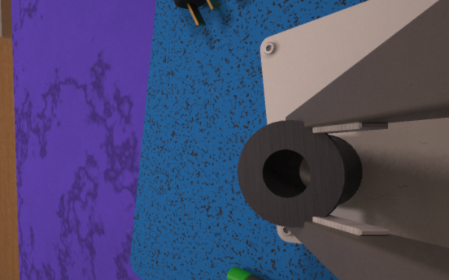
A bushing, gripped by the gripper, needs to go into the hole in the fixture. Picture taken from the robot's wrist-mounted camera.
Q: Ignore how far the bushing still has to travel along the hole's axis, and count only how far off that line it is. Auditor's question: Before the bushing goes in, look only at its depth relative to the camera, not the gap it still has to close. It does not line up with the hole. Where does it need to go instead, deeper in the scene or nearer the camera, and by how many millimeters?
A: Deeper in the scene, 1.2 mm
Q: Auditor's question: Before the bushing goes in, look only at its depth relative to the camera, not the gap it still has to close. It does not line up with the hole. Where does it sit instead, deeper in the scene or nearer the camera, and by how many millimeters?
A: Nearer the camera, 1.2 mm
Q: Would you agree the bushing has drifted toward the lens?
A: Yes
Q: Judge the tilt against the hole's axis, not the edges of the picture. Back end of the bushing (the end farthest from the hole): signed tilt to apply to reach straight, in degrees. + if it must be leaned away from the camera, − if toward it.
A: 6°
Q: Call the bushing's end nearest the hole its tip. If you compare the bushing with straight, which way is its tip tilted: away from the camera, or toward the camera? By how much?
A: Away from the camera, 6 degrees
